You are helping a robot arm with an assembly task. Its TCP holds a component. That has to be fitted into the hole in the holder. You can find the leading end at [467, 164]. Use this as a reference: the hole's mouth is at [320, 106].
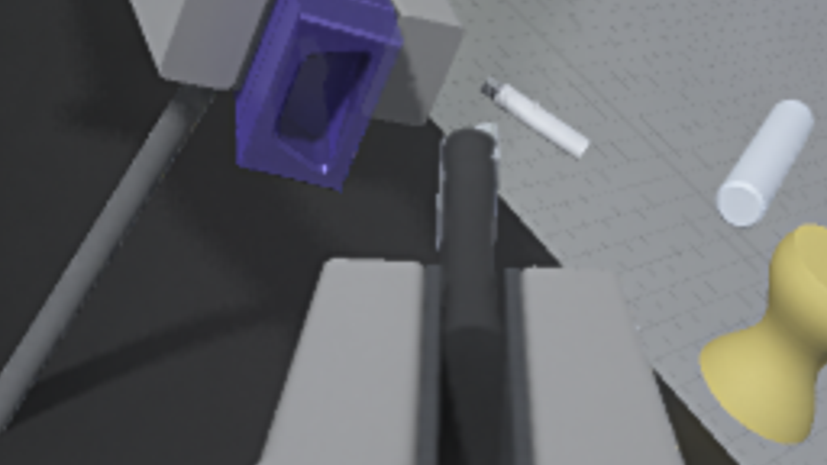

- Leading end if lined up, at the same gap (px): [321, 109]
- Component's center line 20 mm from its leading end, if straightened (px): [506, 282]
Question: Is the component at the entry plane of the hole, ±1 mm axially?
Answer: Yes
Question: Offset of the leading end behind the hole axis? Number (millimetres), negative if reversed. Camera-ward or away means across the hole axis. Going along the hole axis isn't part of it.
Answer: 10.6
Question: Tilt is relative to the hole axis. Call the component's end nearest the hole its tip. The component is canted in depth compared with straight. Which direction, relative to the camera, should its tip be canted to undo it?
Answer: Toward the camera
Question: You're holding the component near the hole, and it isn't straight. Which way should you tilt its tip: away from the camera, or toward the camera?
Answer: toward
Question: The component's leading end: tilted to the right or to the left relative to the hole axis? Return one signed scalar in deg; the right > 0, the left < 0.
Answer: 9
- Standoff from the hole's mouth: 0.7 mm
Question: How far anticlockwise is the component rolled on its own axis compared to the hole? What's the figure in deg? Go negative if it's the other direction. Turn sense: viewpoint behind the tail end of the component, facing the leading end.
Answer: 19
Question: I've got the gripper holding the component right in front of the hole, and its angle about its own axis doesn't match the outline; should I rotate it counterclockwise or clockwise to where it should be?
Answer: Rotate it 19° clockwise.
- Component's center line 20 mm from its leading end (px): [468, 274]
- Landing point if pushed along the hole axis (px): [466, 161]
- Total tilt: 10 degrees
